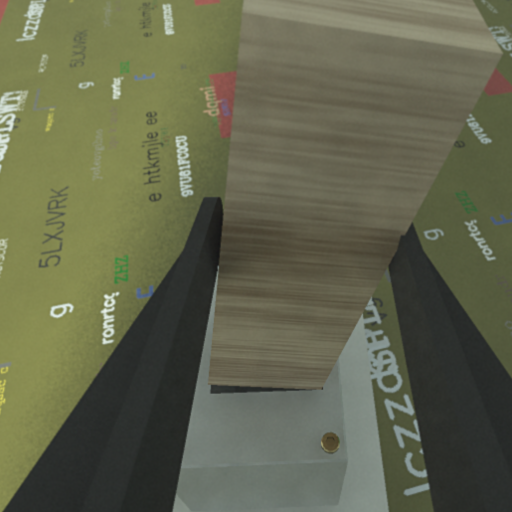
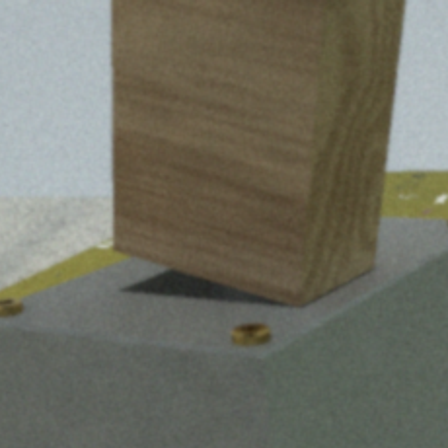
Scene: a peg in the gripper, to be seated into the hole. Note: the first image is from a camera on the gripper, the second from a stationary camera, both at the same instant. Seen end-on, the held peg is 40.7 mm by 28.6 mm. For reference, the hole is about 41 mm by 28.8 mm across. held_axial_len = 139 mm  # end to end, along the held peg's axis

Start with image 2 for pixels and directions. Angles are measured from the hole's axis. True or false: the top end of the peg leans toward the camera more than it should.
True
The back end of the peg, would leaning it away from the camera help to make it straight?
Yes
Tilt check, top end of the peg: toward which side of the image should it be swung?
Left
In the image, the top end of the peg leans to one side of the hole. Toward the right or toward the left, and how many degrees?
Toward the right, 8.6°
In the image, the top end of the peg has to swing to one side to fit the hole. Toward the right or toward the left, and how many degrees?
Toward the left, 8.6°
